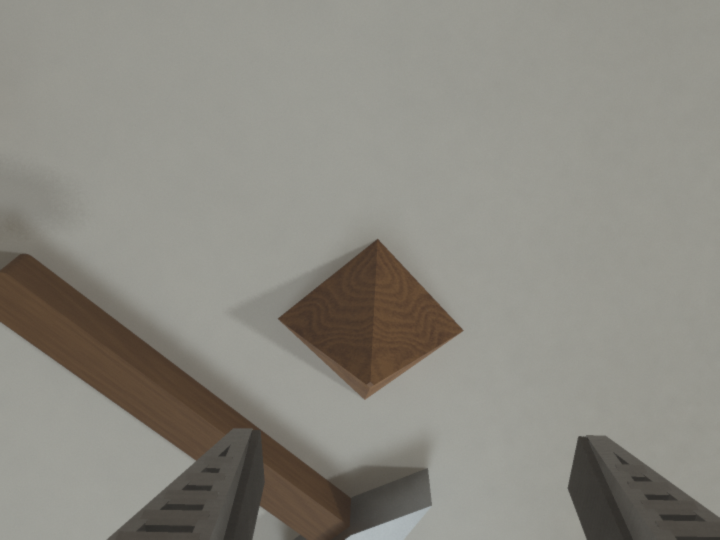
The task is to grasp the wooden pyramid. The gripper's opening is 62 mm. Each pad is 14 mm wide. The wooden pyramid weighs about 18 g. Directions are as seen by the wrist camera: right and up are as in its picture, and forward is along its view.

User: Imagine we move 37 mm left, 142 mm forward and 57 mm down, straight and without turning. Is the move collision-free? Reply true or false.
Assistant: false

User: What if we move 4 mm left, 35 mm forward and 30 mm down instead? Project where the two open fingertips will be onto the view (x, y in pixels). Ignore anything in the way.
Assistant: [268, 532] and [509, 537]

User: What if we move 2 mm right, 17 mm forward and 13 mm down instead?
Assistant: [285, 490] and [556, 495]
